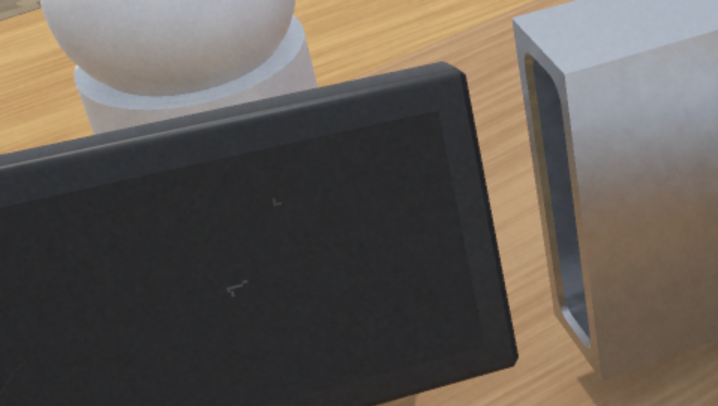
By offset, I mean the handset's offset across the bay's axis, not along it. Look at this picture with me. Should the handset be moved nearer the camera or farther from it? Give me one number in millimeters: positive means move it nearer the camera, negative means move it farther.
-8.6 mm

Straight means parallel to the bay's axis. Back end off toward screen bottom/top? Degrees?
Toward screen top, 3°

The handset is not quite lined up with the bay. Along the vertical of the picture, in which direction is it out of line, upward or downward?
Upward

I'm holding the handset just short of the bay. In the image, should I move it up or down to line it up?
down
